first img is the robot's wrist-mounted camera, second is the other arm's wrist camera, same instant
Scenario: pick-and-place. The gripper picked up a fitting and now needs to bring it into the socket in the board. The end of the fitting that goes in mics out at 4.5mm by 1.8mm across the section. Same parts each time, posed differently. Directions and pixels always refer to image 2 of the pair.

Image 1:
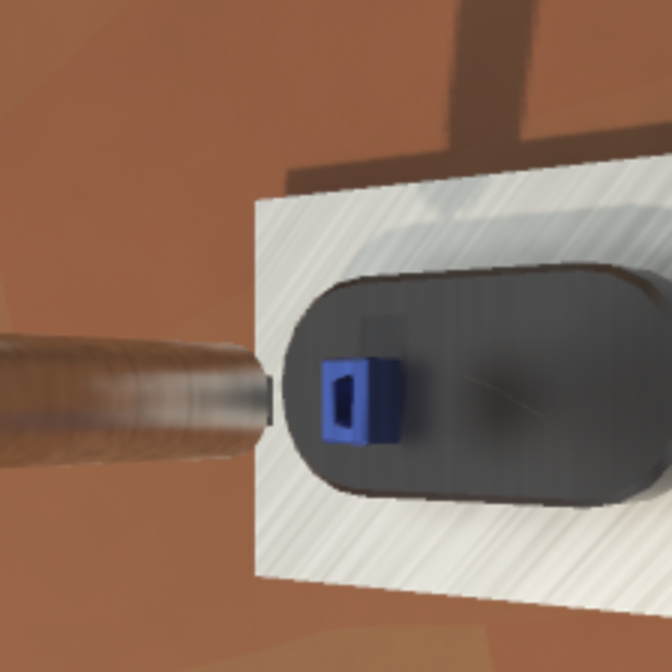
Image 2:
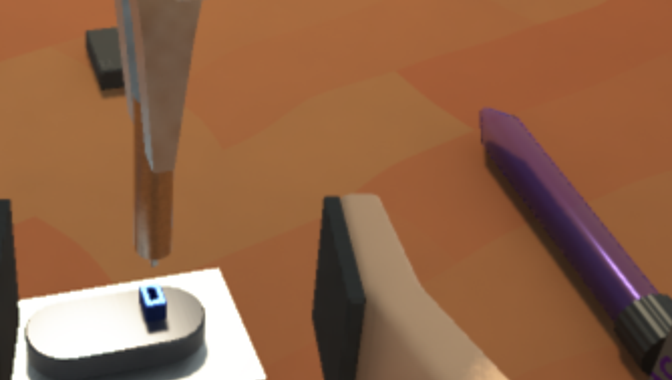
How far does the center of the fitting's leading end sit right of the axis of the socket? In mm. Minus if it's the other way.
0.0

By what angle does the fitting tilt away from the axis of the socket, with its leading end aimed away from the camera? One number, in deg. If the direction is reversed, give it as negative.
0
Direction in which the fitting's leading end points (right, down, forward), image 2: [0.01, 0.74, 0.67]

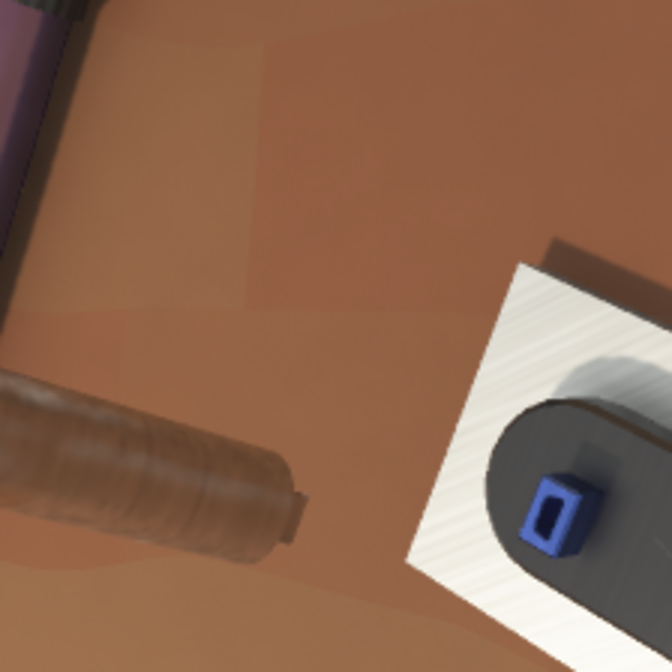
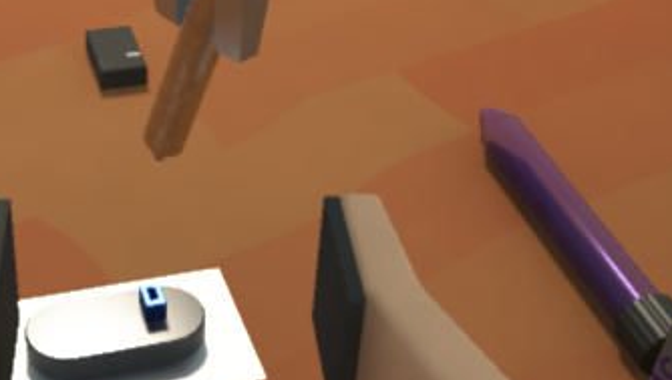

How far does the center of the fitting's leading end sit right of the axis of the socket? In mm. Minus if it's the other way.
0.9

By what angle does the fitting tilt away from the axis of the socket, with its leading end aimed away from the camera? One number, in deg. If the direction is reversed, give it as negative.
7
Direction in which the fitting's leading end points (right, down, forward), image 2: [-0.25, 0.64, 0.73]

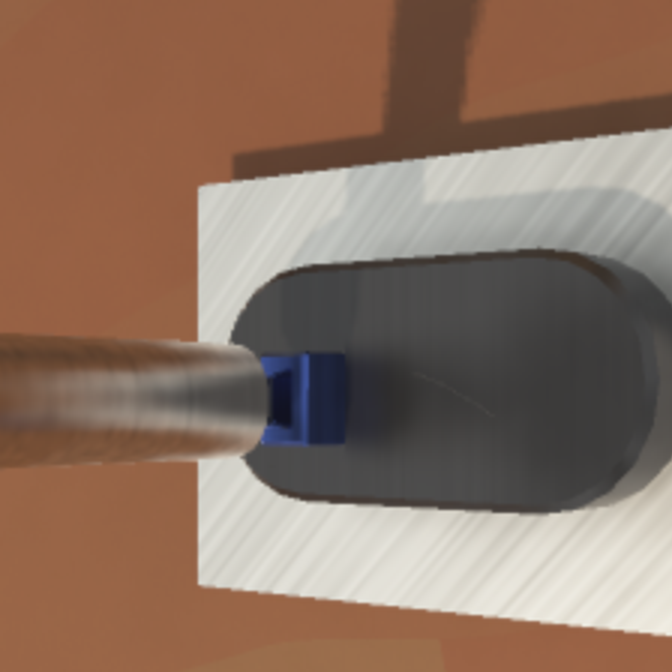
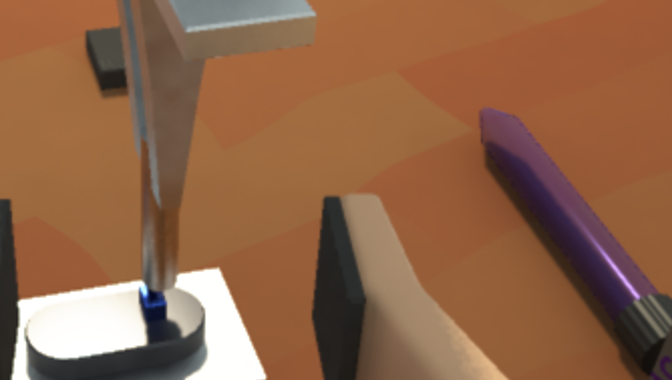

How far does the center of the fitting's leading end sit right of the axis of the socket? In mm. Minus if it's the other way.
1.6

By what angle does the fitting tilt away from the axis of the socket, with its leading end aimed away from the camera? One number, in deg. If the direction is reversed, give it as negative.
0
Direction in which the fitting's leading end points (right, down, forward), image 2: [0.01, 0.74, 0.67]
